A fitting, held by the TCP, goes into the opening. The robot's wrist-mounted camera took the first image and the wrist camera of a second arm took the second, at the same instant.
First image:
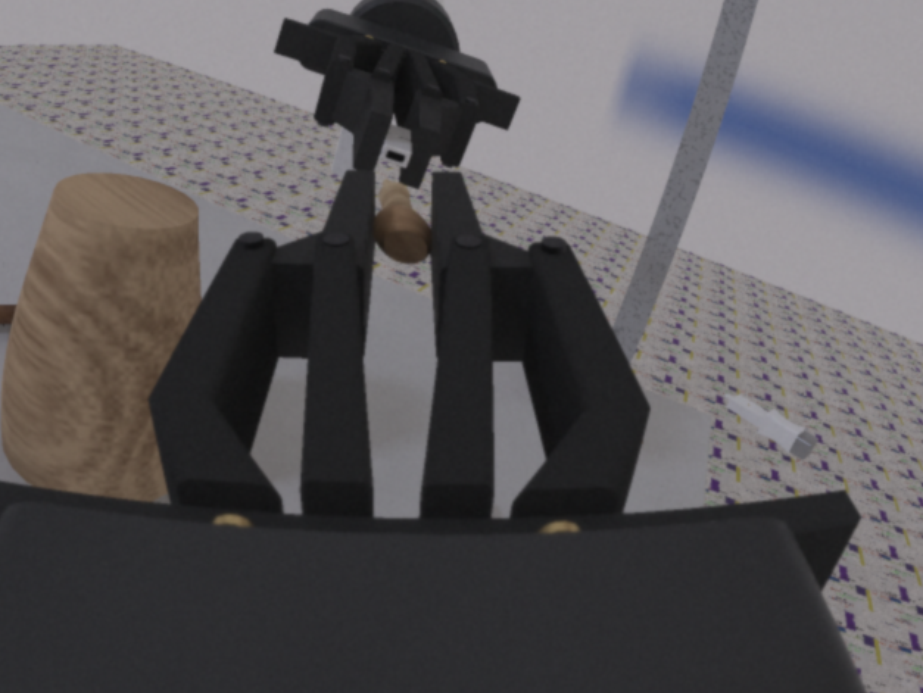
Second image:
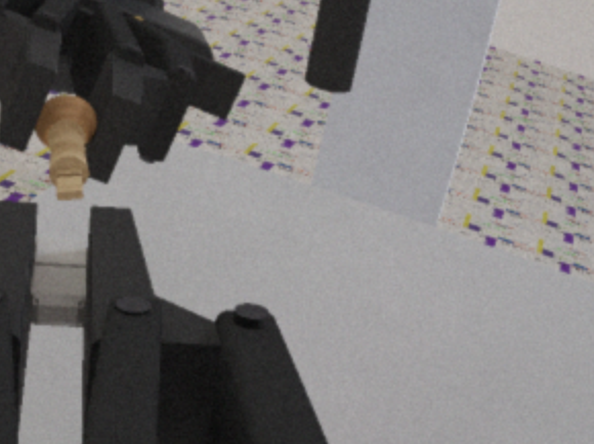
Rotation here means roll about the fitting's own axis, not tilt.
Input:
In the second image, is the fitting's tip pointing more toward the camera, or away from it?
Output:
toward
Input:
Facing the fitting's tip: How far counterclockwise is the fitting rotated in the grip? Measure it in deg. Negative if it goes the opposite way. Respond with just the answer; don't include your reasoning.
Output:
26
